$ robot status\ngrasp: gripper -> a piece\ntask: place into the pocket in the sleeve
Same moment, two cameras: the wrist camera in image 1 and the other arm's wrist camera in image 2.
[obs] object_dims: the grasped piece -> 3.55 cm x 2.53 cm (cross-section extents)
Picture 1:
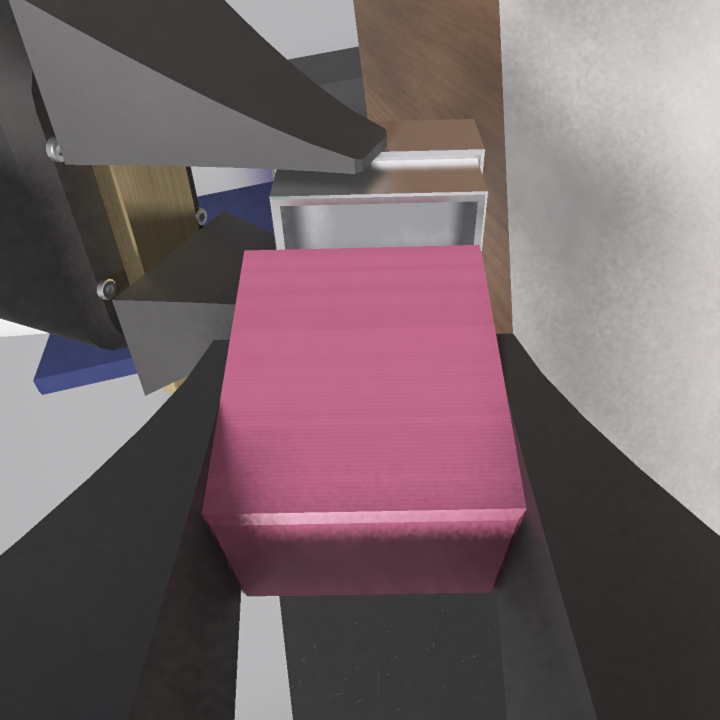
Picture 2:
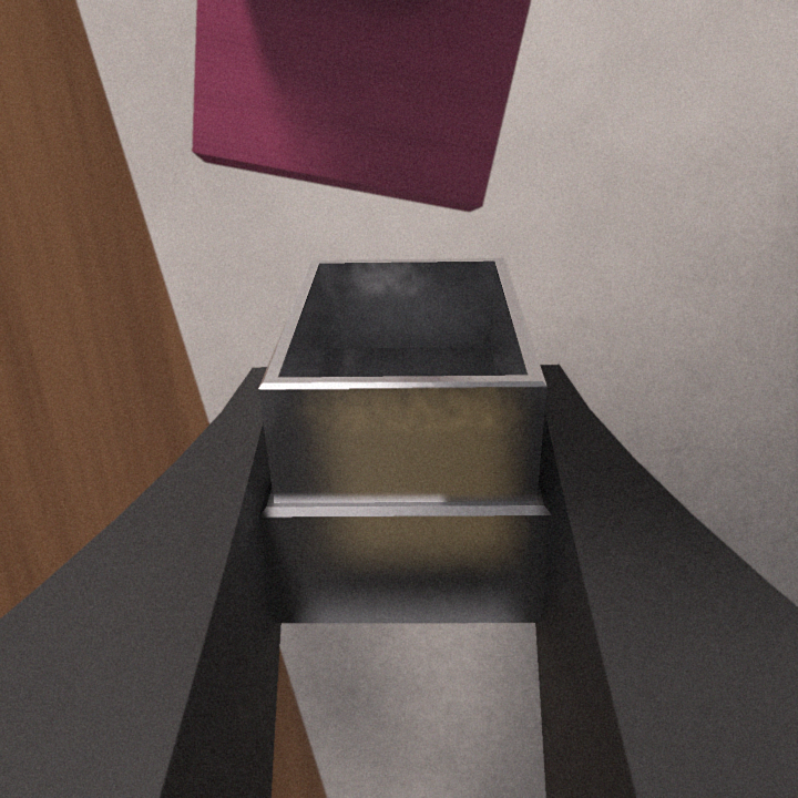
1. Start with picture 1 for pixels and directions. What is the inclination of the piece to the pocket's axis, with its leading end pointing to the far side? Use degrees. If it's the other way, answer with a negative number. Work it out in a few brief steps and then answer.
Leading end at (364, 301)
30 mm back along its center line: (365, 459)
If it were straight, that would be at (364, 433)
The difference has a component of 29.6 px to the far side
At about 5.02 px/mm, that's 29.6 / 5.02 = 5.9 mm
Its rear end leans asin(5.9 / 30) = 11° that way, so its leading end points to the near side
Answer: -11

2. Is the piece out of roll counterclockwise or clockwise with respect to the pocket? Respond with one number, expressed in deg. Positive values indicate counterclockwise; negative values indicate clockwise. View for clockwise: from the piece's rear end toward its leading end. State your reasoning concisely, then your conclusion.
Across its leading end, its midline runs from (263, 303) to (465, 299)
Matched to the pocket, that would run from (263, 303) to (465, 299)
So it's rolled about 0°
Answer: 0

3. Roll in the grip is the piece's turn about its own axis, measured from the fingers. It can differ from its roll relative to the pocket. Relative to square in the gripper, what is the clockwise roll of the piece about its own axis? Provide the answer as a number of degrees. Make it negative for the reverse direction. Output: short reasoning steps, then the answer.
Across its leading end, its midline runs from (263, 303) to (465, 299)
Square in the fingers, that would run from (263, 303) to (465, 299)
So it's rolled about 0°
Answer: 0

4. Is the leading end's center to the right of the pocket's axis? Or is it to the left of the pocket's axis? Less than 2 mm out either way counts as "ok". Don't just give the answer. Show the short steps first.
Leading end at (364, 301), pocket at (379, 264)
Gap along the axis ≈ 19.6 mm
Pushed straight in, it lands at (364, 241)
Its miss has a component of 14.7 px left
Scale that way ≈ 5.19 px/mm
Offset = 14.7 / 5.19 = 2.8 mm
Answer: left

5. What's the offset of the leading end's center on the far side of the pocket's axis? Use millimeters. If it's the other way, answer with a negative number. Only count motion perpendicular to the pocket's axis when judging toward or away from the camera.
-5.1

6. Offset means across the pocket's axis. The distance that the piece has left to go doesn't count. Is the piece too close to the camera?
Yes.
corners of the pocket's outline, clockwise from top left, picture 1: (279, 206), (477, 201), (467, 316), (293, 320)
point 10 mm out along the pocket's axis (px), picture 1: (380, 293)
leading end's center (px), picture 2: (354, 151)
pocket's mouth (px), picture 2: (405, 309)
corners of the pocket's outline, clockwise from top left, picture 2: (319, 263), (494, 261), (528, 375), (277, 377)
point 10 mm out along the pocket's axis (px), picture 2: (403, 230)
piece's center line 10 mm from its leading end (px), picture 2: (368, 51)
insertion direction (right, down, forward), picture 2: [0.02, 0.87, 0.49]
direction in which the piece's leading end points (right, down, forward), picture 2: [-0.18, 0.85, 0.49]
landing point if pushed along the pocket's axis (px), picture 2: (362, 318)
